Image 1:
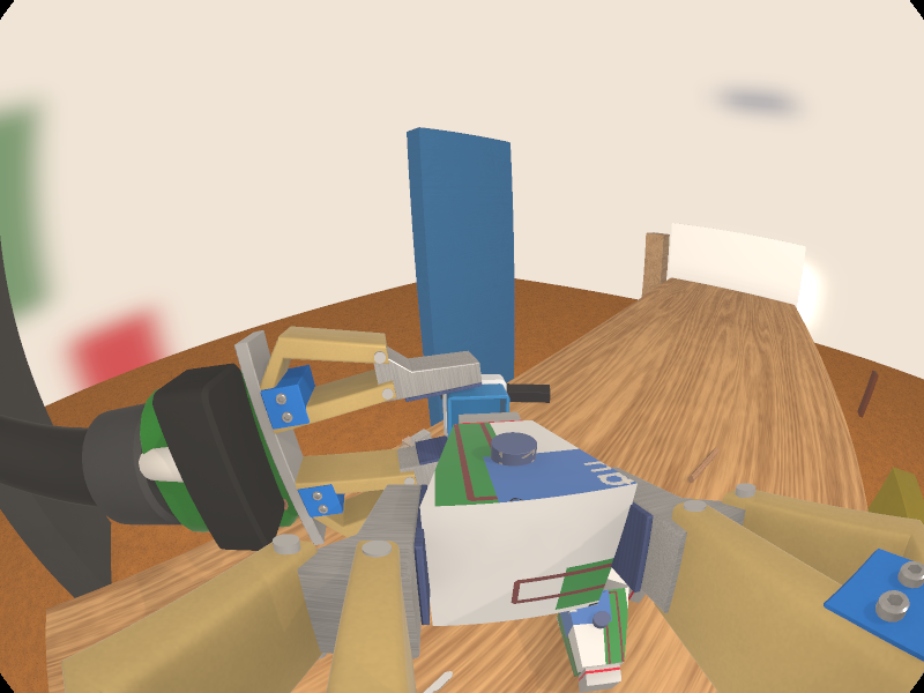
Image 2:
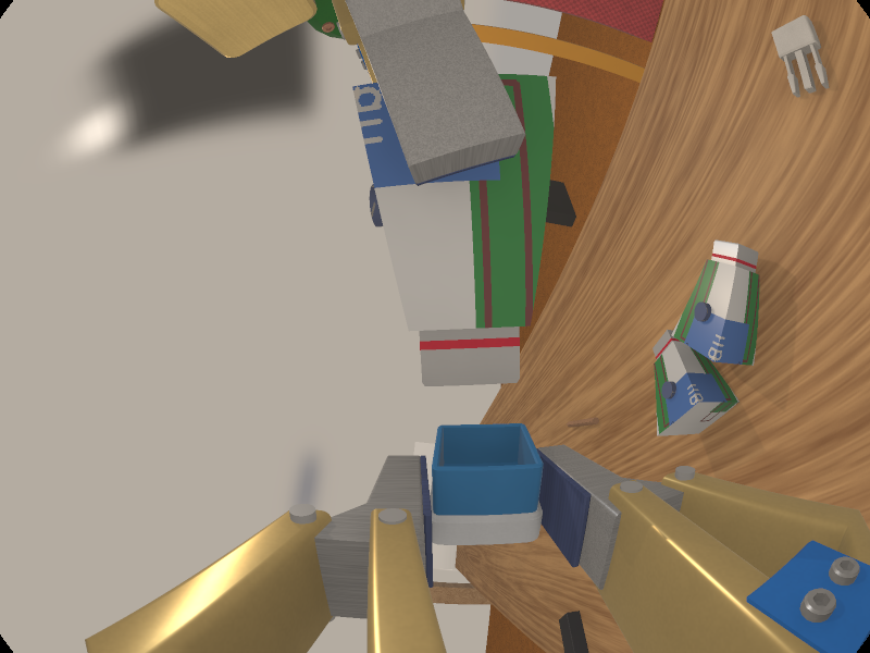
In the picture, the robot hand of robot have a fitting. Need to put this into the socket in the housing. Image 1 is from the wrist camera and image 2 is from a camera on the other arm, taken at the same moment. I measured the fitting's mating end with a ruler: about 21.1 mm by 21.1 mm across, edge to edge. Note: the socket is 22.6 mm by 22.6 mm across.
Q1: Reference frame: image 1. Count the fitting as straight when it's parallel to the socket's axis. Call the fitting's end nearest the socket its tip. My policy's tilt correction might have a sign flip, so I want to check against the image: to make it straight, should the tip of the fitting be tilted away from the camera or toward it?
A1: The tip should be tilted toward the camera.
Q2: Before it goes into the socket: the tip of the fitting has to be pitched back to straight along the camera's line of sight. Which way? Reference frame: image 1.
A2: Toward the lens
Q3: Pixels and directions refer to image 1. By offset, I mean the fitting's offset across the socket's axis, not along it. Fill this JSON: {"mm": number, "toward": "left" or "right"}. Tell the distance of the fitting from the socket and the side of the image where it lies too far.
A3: {"mm": 2.0, "toward": "right"}
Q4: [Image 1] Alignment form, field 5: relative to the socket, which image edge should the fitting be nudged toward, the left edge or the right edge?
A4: Left edge
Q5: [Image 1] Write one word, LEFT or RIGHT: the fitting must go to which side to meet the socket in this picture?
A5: LEFT
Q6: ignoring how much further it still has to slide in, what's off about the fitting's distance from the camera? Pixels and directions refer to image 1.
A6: it's too close
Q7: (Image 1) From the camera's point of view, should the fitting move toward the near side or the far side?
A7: Toward the far side.
